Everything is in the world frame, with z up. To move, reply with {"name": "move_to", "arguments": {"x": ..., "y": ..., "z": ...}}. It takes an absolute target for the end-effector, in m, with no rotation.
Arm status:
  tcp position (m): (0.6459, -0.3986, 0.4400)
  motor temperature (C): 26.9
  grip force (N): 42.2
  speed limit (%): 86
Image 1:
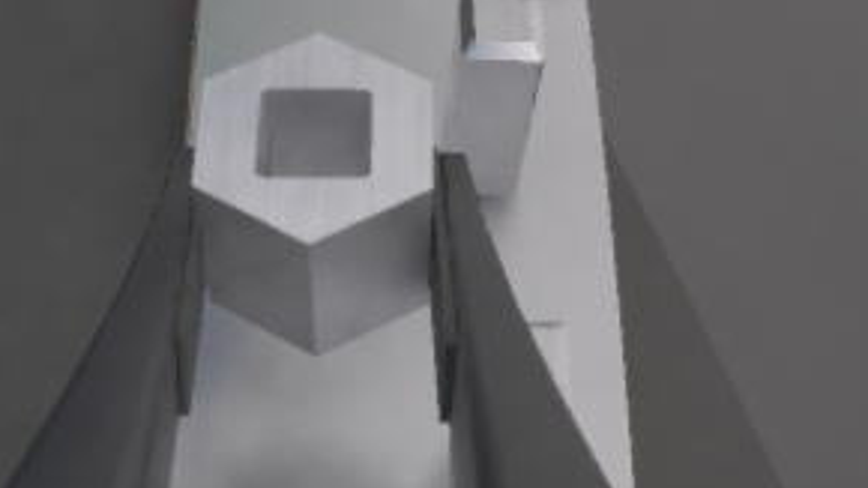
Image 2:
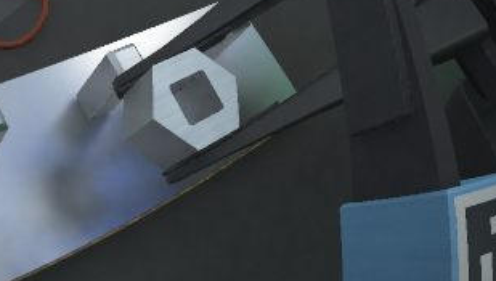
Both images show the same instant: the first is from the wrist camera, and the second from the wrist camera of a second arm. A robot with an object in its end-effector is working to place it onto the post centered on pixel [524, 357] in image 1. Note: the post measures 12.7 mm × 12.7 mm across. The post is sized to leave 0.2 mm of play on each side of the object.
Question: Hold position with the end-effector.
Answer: {"name": "move_to", "arguments": {"x": 0.6459, "y": -0.3986, "z": 0.4400}}
